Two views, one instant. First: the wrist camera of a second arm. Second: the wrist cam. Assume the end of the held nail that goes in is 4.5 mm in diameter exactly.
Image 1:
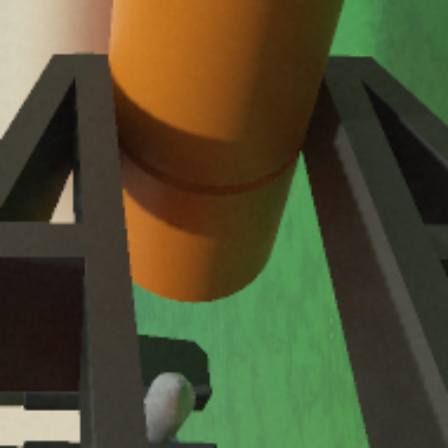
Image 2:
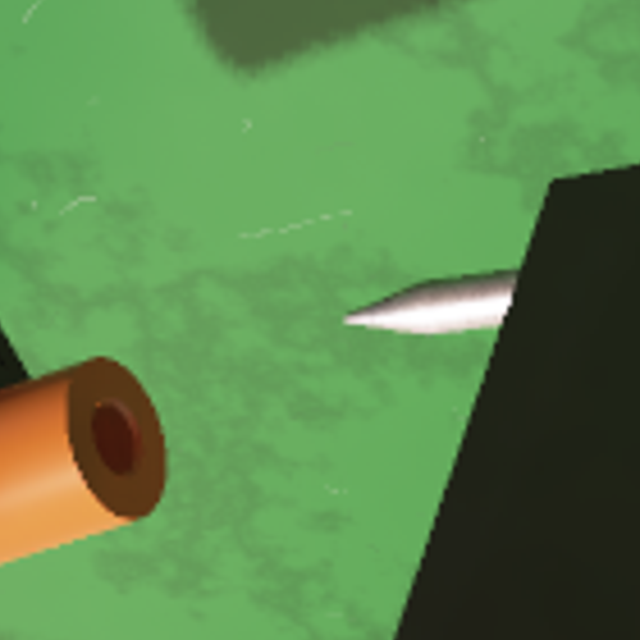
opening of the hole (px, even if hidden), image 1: (185, 217)
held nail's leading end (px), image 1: (180, 382)
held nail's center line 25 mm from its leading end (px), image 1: (153, 428)
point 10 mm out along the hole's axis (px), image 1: (174, 277)
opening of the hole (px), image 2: (118, 437)
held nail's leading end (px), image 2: (346, 318)
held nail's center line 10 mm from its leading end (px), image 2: (462, 302)
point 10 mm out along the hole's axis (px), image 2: (217, 404)
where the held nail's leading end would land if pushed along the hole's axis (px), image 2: (103, 401)
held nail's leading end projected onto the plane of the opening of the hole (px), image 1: (208, 251)
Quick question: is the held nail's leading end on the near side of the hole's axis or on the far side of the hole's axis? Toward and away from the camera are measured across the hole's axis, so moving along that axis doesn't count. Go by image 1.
near side
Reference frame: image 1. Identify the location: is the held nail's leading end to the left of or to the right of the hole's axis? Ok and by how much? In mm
right, 2 mm
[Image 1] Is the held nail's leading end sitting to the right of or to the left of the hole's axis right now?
right
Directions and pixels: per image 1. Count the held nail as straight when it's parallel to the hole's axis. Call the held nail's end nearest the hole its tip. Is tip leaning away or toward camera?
toward
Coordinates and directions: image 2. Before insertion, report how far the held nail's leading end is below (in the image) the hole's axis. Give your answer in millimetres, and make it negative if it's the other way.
-3
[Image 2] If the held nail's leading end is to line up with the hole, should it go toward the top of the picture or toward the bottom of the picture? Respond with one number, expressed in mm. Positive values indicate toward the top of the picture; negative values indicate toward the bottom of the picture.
-3
